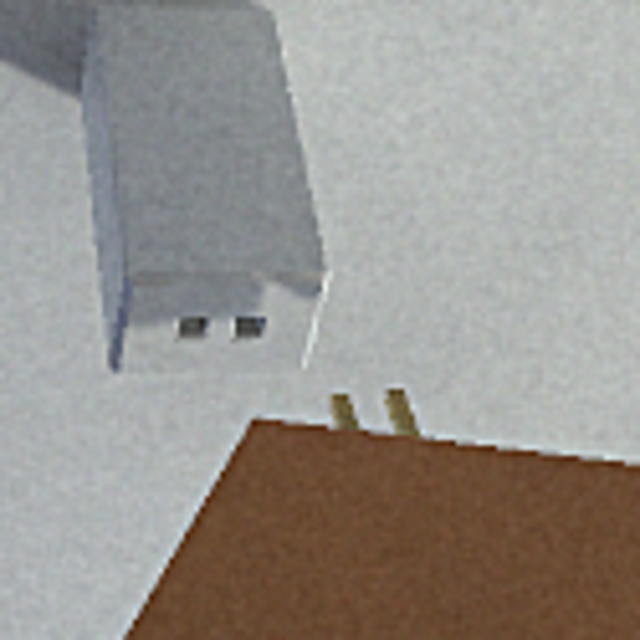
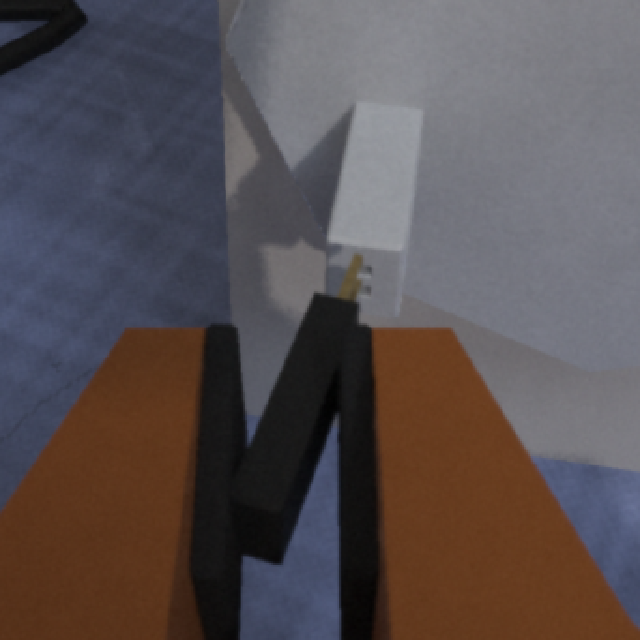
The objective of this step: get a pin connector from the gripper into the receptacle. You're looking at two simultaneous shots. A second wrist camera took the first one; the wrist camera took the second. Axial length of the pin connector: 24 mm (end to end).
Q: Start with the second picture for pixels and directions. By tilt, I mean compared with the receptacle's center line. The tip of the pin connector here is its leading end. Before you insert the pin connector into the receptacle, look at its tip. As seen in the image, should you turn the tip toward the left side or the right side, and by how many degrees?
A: The left side, 9 degrees

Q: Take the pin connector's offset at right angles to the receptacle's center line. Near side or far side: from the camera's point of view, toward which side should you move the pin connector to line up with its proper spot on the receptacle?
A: Far side

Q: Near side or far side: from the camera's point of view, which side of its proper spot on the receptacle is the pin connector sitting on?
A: Near side

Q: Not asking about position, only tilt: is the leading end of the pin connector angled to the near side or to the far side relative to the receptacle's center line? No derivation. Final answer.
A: far side

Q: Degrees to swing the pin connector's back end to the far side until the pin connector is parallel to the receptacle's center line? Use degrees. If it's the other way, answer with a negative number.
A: 2
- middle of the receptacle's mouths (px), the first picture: [220, 329]
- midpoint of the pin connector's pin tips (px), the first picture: [366, 398]
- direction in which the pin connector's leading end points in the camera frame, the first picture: [-0.28, -0.52, 0.81]
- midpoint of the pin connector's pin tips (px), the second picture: [357, 269]
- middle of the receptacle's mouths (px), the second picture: [362, 281]
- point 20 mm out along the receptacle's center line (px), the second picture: [327, 490]
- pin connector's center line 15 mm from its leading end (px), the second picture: [299, 417]
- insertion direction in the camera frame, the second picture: [0.16, -0.59, 0.79]
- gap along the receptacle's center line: 4.2 mm
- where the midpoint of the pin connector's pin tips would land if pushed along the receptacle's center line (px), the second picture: [364, 231]
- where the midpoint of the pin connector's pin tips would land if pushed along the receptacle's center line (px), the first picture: [350, 325]

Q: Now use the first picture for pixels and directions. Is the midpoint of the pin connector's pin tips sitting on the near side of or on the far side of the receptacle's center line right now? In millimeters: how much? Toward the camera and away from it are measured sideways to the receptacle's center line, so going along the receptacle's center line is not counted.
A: 1.6 mm to the far side

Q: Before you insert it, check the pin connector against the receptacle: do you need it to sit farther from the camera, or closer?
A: Closer
